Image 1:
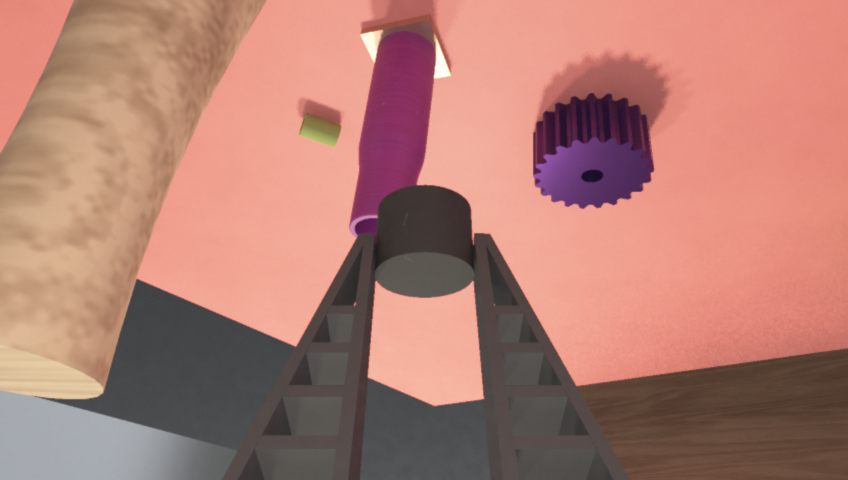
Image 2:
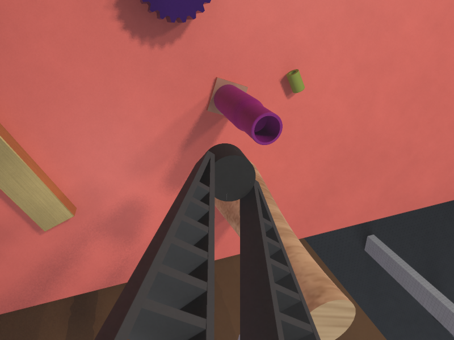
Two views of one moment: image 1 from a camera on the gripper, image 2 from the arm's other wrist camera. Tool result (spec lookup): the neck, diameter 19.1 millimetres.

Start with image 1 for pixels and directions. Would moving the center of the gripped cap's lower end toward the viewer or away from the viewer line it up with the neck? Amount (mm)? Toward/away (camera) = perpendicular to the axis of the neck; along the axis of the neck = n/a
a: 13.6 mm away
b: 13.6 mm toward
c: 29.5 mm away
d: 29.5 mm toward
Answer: c

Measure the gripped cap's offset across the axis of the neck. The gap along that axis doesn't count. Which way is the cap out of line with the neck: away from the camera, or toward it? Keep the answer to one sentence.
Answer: It is out of line toward the camera.

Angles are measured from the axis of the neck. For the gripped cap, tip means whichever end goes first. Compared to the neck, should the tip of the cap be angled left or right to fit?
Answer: Right.

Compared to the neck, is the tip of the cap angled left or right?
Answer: Left.

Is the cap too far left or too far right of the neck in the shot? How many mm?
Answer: Right, 11.5 mm

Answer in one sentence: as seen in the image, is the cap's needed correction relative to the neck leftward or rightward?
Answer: Its needed correction is leftward.
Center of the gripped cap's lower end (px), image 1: (424, 211)
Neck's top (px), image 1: (379, 231)
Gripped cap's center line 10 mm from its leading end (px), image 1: (424, 245)
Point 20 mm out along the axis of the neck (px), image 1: (370, 290)
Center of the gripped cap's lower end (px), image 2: (223, 164)
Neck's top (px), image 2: (267, 129)
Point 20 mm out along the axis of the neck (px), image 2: (283, 141)
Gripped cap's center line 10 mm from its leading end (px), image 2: (227, 172)
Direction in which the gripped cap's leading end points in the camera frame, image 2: [-0.22, -0.38, 0.90]
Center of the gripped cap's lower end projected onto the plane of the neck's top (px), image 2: (218, 157)
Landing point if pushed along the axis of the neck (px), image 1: (427, 180)
